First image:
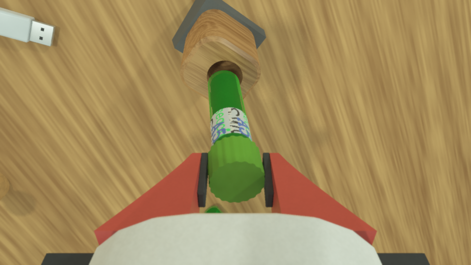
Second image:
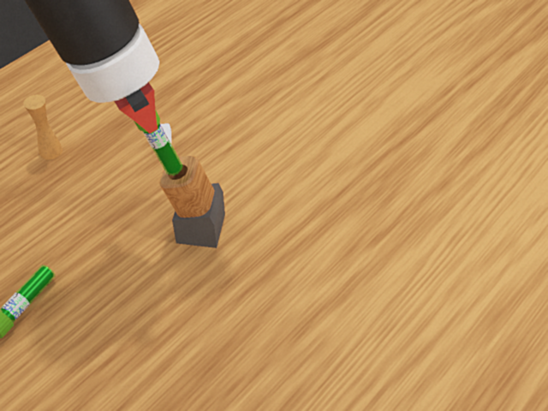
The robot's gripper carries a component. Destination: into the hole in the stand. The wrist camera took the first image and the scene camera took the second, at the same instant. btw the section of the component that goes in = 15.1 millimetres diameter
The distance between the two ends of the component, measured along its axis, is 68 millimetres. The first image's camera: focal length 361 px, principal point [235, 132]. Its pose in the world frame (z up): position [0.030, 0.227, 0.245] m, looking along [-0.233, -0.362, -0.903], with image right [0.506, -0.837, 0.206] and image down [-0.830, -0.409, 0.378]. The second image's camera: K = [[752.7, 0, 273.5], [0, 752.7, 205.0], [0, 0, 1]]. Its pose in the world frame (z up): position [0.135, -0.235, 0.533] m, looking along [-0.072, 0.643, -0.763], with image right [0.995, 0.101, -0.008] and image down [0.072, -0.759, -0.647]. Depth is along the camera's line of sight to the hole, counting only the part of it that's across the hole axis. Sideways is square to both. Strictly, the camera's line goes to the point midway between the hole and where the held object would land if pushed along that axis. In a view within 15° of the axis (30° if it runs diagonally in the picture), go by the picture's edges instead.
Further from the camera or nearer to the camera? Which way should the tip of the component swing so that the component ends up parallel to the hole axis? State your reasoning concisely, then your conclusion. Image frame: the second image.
If it were straight, the component would be seen about 51° from end-on
It's seen about 48° from end-on
Its back end leans 51 - 48 = 3° nearer to the camera, so its tip points further from the camera
Answer: Nearer

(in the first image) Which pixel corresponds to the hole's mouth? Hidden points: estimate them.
[224, 77]

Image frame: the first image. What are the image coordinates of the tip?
[223, 83]

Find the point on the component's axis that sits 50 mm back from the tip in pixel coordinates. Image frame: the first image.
[232, 149]

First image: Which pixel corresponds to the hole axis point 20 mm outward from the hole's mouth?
[225, 98]

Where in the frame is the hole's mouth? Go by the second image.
[178, 172]

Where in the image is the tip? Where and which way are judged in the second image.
[174, 169]

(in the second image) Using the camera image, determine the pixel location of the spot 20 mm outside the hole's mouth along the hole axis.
[168, 155]

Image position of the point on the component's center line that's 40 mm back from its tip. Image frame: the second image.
[155, 135]

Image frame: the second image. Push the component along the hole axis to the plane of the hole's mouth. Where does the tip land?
[176, 172]

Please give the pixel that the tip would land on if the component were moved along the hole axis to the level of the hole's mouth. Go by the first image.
[223, 79]

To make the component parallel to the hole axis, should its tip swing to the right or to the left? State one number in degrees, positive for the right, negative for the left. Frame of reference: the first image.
3
